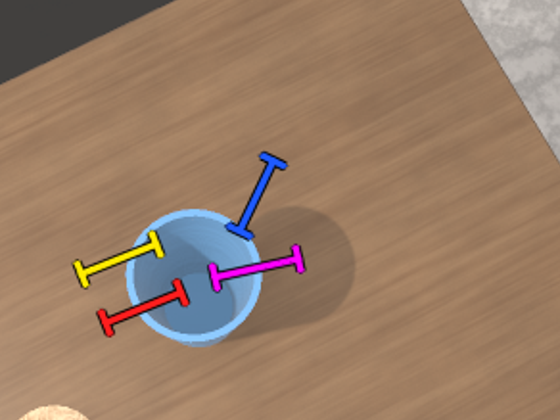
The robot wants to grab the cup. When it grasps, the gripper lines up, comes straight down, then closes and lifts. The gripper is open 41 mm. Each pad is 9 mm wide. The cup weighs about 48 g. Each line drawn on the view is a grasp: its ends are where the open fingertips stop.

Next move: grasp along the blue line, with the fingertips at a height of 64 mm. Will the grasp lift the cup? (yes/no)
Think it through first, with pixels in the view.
Open fingertips: [239, 231] and [273, 160]
Way in: a finger hits the cup at [227, 224].
Answer: no
